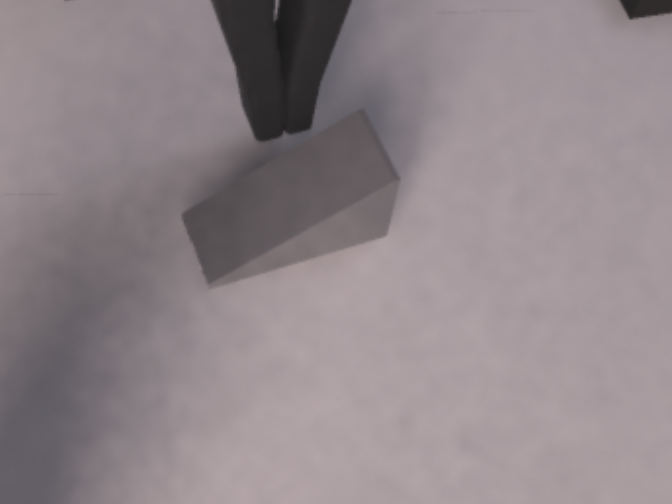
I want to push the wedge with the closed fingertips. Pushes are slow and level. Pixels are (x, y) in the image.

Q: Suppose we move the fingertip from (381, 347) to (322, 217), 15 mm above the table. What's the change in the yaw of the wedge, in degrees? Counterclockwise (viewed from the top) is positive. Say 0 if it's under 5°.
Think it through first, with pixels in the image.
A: In the image, it goes mostly up.
The center of mass is at (309, 201). Projected to the push's height, it's at (310, 194).
The push's line passes through the center of mass.
Pushing up, through the center of mass, slides it with almost no turn.
Answer: 0
